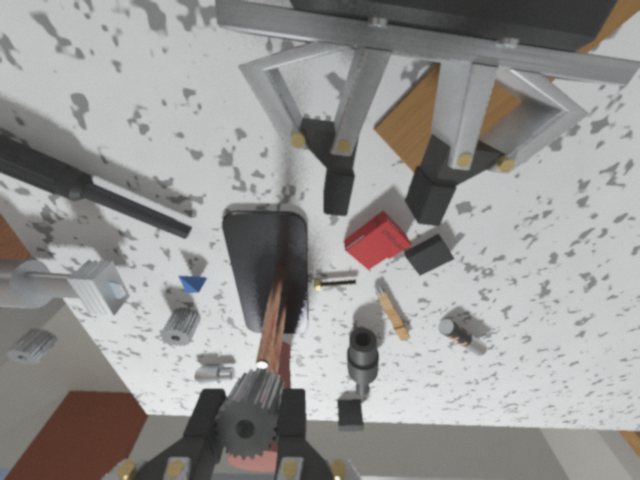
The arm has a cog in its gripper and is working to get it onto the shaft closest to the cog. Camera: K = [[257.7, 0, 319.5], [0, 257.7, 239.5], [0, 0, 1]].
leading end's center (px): (260, 392)
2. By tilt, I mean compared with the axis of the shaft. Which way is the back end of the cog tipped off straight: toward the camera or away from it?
The back end is tipped toward the camera.
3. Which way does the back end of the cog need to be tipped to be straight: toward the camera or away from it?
The back end needs to be tipped away from the camera.
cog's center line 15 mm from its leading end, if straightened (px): (253, 433)
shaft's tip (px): (262, 365)
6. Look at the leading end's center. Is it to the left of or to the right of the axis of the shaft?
right
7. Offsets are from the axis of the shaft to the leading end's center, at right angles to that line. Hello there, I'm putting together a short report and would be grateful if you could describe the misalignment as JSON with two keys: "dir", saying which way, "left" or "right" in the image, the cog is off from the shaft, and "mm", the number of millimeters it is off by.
{"dir": "right", "mm": 1.6}
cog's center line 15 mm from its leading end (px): (250, 417)
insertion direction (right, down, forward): [0.00, -0.58, 0.81]
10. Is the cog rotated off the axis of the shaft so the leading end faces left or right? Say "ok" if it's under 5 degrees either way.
right
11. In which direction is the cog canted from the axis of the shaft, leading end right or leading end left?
right
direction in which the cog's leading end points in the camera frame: [0.03, -0.04, 1.00]
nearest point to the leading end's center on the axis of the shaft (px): (256, 393)
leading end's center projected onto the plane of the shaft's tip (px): (265, 364)
